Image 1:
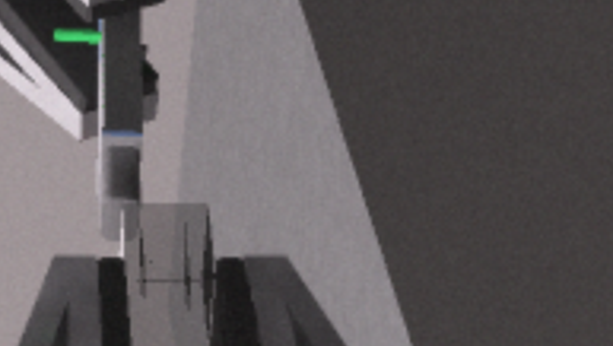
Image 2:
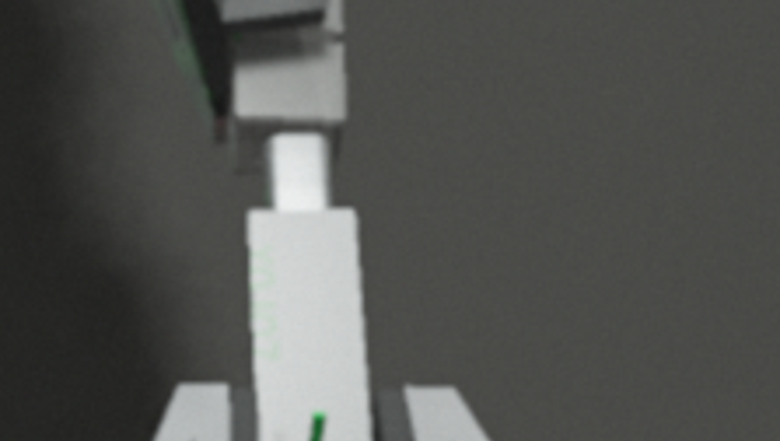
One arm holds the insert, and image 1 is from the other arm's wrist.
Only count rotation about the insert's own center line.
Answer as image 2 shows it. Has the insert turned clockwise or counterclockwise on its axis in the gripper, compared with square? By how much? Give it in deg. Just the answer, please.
0°
